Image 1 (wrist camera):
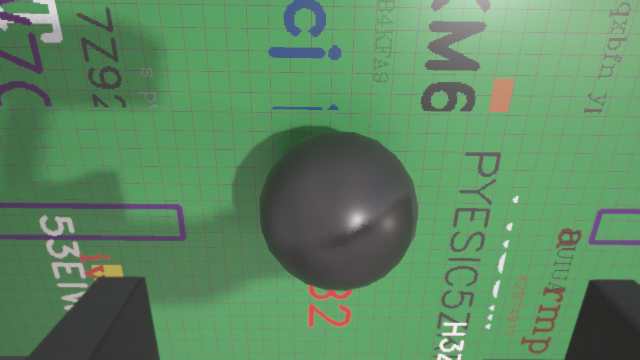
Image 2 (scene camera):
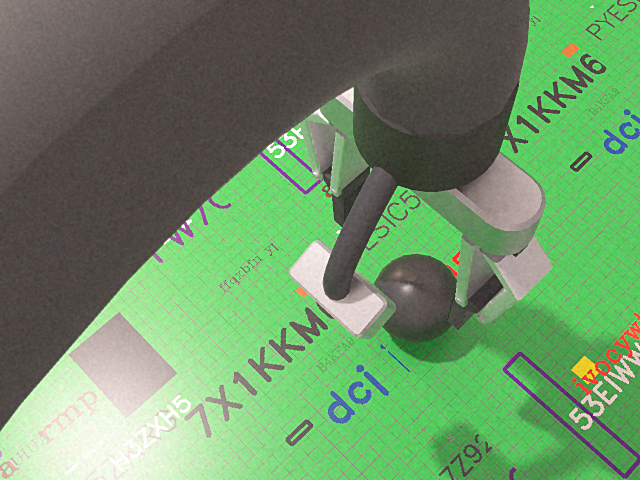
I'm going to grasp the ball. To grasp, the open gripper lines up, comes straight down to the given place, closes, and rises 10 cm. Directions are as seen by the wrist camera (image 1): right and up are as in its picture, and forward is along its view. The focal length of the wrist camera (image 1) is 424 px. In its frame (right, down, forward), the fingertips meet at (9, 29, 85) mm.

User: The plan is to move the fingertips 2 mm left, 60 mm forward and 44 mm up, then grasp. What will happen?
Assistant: It slips out as the fingers close.

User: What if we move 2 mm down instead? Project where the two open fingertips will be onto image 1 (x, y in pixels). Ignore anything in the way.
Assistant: (153, 334) and (574, 337)

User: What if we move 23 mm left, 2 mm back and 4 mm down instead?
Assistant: (32, 348) and (462, 350)

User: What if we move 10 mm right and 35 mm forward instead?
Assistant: (239, 282) and (537, 283)

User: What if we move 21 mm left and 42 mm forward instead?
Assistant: (139, 276) and (421, 277)

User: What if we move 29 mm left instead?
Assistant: (7, 323) and (429, 326)

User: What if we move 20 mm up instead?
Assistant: (153, 221) and (574, 225)

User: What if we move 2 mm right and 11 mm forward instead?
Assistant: (183, 307) and (556, 309)

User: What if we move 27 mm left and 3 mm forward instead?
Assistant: (27, 319) and (435, 321)
